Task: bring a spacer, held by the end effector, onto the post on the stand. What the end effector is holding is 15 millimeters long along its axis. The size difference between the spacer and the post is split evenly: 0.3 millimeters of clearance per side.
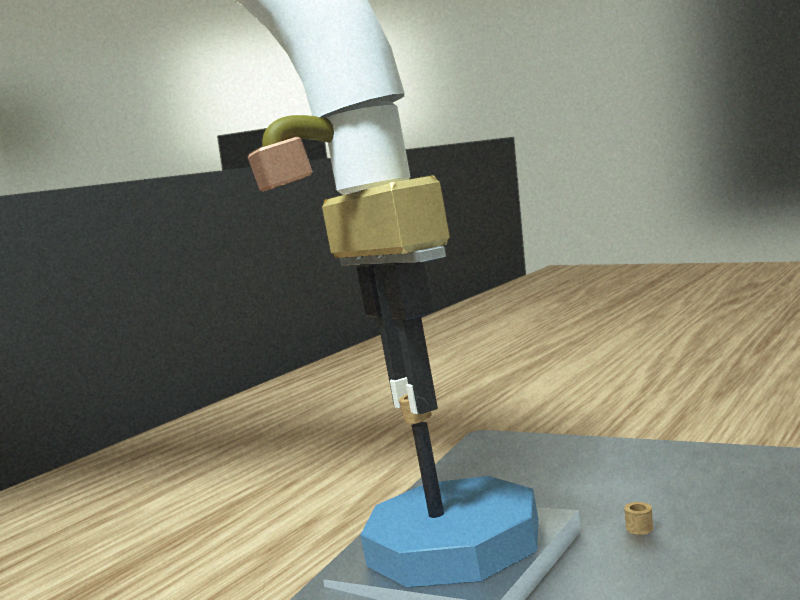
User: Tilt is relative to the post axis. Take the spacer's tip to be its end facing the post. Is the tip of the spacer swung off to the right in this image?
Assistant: Yes.
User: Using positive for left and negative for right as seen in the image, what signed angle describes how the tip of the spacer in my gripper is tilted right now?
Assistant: -6°
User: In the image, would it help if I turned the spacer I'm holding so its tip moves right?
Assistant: No
